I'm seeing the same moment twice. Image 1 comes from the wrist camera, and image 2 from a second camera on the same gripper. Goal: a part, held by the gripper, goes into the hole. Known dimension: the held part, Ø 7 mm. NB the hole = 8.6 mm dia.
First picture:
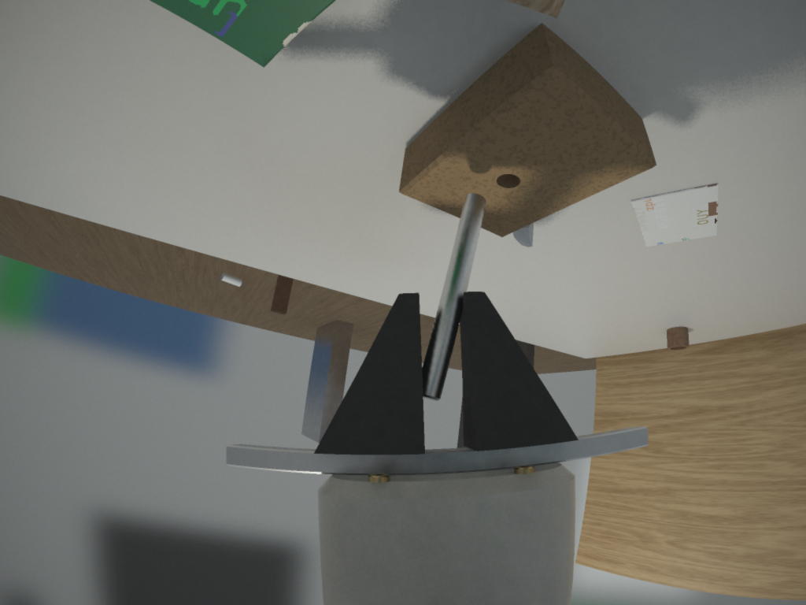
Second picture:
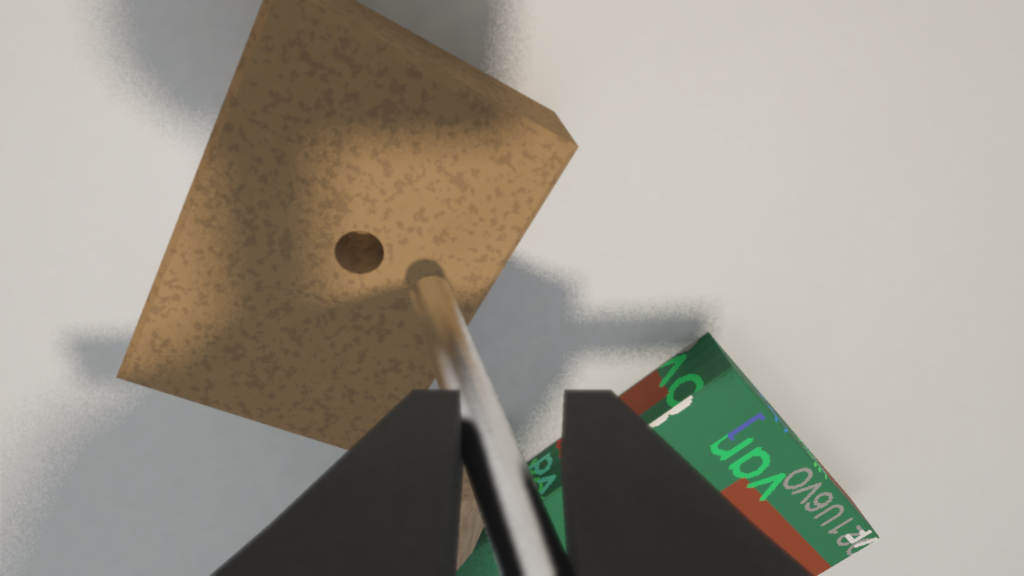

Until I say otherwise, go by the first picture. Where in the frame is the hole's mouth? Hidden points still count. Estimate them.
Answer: (508, 181)
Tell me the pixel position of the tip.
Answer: (475, 198)
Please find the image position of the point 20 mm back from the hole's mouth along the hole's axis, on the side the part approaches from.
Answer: (509, 230)
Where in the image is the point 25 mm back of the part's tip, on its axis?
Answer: (460, 265)
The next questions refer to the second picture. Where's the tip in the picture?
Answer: (429, 292)
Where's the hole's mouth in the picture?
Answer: (359, 252)
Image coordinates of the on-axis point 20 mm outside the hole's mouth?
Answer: (352, 311)
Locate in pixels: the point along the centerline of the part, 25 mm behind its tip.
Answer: (464, 382)
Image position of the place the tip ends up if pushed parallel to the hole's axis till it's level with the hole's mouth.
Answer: (427, 262)
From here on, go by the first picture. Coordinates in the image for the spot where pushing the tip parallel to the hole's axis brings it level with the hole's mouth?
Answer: (476, 171)
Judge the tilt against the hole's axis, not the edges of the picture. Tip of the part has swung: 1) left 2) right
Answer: 2
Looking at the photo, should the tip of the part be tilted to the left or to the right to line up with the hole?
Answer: To the left.
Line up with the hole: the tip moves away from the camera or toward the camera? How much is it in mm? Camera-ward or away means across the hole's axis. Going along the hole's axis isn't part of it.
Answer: 5 mm away
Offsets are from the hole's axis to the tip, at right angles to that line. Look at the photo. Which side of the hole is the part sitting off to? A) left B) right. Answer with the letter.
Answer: A
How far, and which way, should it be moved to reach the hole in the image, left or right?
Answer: 11 mm right
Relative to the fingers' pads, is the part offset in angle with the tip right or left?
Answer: Right
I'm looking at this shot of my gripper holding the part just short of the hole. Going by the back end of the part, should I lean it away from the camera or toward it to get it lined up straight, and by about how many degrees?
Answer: Away from the camera, 3°
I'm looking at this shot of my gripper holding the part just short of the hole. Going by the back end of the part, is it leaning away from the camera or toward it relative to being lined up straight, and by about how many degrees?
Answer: Toward the camera, 3°
